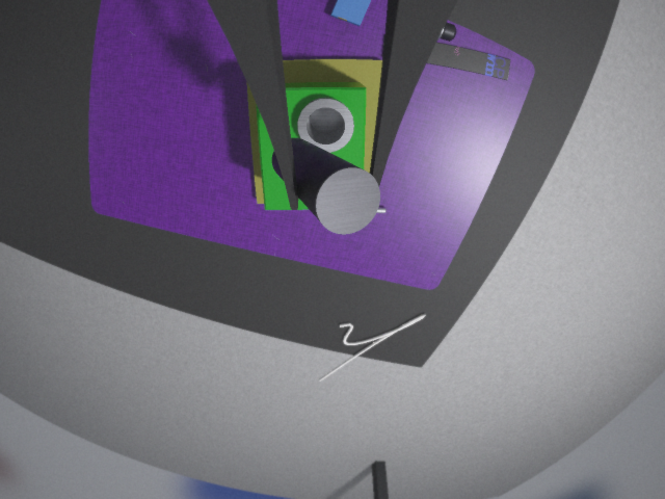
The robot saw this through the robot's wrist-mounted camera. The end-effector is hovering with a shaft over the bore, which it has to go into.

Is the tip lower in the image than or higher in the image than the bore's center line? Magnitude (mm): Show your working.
Tip at (293, 159), bore at (325, 126)
Gap along the axis ≈ 55.9 mm
Pushed straight in, it lands at (301, 137)
Its miss has a component of 10.9 px toward the bottom of the picture
Scale that way ≈ 1.32 px/mm
Offset = 10.9 / 1.32 = 8.3 mm
Answer: 8.3 mm lower

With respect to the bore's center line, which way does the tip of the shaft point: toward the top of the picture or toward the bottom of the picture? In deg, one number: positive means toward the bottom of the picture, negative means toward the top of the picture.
4

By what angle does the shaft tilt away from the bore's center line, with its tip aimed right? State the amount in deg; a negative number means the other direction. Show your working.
Tip at (293, 159)
50 mm back along its center line: (321, 180)
If it were straight, that would be at (281, 191)
The difference has a component of 40.0 px right
At about 2.25 px/mm, that's 40.0 / 2.25 = 17.8 mm
Its rear end leans asin(17.8 / 50) = 21° that way, so its tip points left
Answer: -21

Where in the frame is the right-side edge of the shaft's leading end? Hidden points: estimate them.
(314, 157)

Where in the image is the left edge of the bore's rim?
(306, 126)

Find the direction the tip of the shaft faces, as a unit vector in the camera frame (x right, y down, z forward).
[-0.35, -0.43, 0.83]

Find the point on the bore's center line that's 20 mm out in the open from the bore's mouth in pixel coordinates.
(325, 131)
